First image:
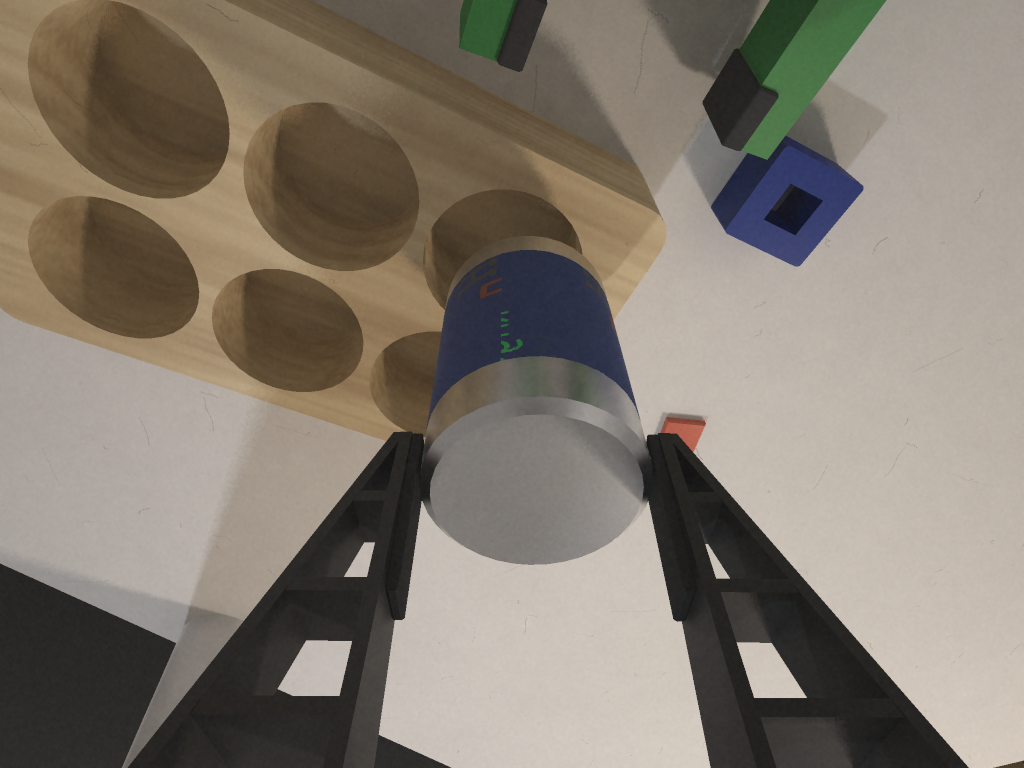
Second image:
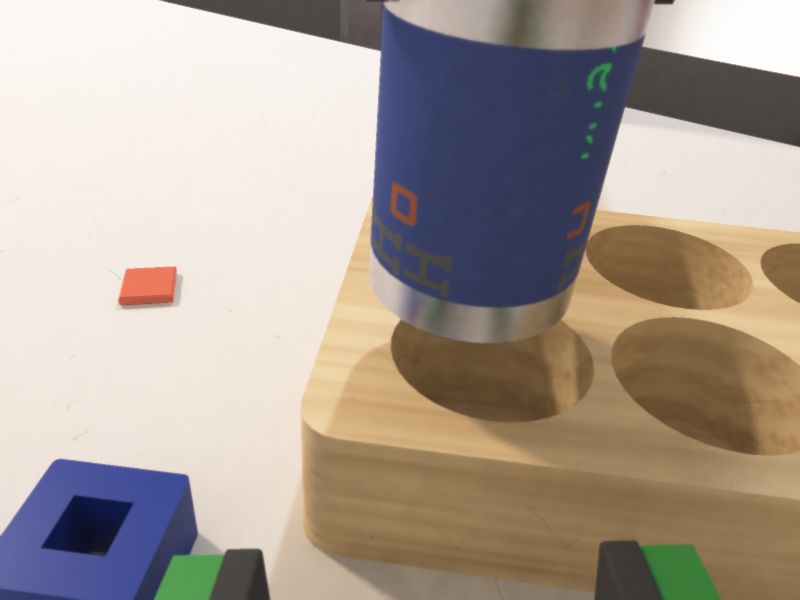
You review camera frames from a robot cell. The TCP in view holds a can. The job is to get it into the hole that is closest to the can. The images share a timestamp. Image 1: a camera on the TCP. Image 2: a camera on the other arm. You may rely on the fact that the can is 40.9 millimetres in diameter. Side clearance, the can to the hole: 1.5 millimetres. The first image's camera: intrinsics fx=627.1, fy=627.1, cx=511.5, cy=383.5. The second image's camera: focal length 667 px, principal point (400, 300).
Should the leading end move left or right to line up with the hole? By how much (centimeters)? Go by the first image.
Left, 0.61 cm
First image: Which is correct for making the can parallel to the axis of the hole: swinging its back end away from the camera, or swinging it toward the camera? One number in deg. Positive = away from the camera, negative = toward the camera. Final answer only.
2
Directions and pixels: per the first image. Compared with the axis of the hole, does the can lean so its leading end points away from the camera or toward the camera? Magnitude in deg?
Away, 2°
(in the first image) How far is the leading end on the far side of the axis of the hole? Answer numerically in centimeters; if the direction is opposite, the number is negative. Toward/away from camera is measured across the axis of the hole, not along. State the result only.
0.35
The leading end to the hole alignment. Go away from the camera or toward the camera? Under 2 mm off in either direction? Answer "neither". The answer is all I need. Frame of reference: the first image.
Toward
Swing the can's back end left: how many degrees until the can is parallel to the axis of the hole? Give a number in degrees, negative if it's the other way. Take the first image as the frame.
0
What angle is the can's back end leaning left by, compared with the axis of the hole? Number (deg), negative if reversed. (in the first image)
0
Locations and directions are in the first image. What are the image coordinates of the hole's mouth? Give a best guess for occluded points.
(503, 267)
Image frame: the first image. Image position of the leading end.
(526, 307)
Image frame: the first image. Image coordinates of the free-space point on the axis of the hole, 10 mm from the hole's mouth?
(502, 285)
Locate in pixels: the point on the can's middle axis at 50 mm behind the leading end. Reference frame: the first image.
(533, 434)
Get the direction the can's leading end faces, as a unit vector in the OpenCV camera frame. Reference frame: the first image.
[-0.01, -0.59, 0.81]
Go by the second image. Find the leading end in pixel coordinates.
(468, 285)
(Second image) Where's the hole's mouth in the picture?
(491, 350)
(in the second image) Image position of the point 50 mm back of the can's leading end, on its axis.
(509, 31)
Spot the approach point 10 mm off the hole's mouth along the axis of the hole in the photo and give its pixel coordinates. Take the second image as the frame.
(498, 312)
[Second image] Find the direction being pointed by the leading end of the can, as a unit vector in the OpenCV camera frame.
[-0.07, 0.80, 0.59]
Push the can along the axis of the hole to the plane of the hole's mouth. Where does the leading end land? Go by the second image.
(459, 344)
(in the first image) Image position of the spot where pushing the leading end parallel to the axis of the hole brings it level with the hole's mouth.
(525, 278)
